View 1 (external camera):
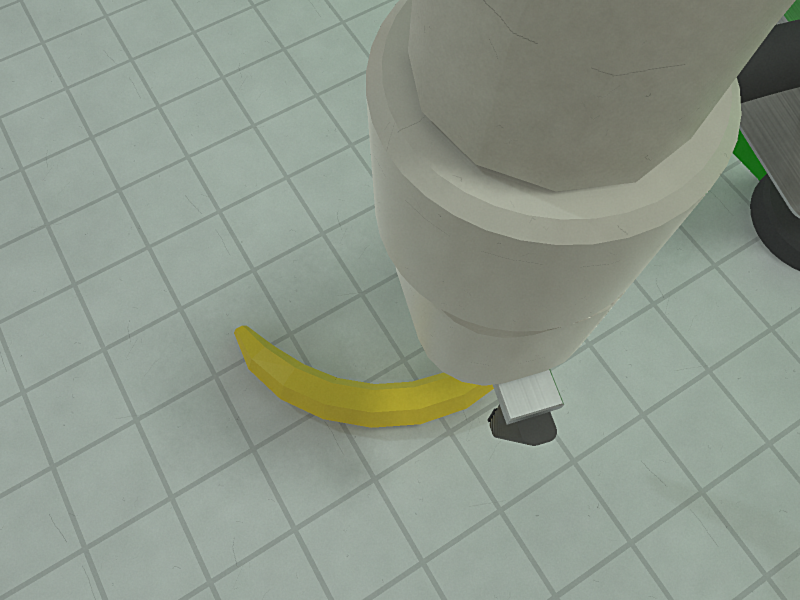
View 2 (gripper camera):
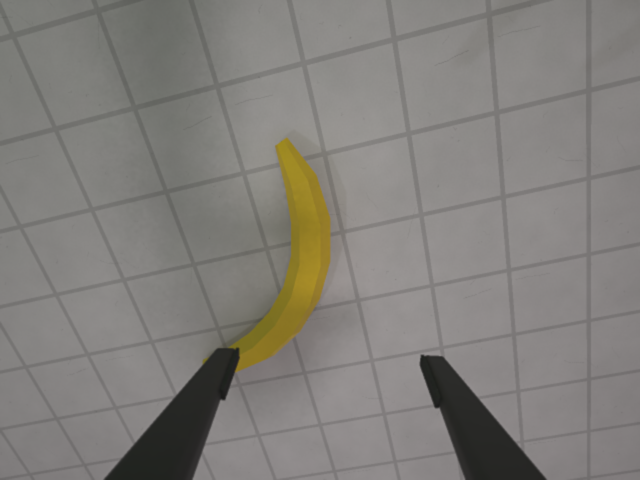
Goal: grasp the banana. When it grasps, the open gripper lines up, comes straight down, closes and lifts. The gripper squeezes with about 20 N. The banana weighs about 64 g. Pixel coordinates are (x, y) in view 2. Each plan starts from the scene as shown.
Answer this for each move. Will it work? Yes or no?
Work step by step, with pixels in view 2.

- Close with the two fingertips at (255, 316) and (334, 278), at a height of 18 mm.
Way in: clear.
The fingers overlap it by 5 mm from their tips.
They meet a corner or a slope.
That's too steep for friction to hold.
Answer: No

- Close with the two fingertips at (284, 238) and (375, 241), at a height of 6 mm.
Way in: clear.
The fingers overlap it by 17 mm from their tips.
Width at the pads: 26 mm
Once gripped, the pads press on it about 5° from head-on.
Weight: about 64 g
Center of mass: (286, 286), 37 mm horizontally from the middle of where it's gripped
The pads can hold that.
Answer: Yes
